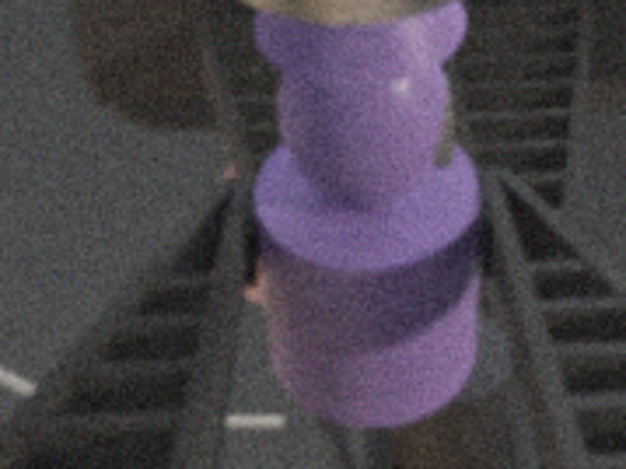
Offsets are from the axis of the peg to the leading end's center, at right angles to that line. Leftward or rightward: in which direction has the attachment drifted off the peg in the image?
Leftward
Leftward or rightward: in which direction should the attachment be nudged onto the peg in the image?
Rightward
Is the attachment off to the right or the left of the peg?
It's off to the left.
